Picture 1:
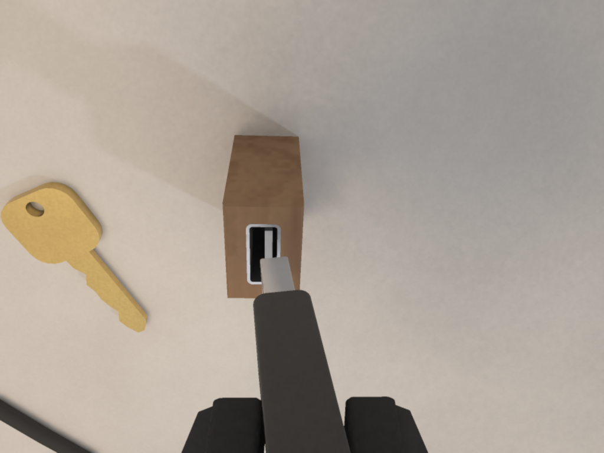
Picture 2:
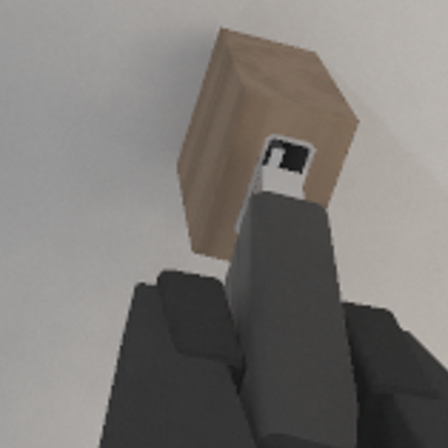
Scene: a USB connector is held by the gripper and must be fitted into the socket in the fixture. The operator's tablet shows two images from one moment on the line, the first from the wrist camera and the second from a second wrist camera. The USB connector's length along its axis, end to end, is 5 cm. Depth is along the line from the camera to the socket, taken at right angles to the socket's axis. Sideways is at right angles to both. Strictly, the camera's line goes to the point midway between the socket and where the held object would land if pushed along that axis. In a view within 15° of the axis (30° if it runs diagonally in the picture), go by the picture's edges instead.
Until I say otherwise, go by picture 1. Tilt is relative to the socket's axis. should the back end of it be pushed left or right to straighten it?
left
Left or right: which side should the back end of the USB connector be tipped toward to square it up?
Left
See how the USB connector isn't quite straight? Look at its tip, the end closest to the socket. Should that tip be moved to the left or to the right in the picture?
Right
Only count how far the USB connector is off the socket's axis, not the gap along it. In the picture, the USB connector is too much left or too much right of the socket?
Too much right
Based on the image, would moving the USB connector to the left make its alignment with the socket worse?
No
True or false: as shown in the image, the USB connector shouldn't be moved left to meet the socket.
False
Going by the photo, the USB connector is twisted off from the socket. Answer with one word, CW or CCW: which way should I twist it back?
CW
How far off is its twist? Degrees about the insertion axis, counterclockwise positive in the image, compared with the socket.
+2.8
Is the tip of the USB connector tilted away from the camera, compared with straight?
Yes
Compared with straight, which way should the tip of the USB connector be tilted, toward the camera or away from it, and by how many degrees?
Toward the camera, 3.9°
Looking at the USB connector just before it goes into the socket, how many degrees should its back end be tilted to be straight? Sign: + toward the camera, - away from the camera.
-3.9°
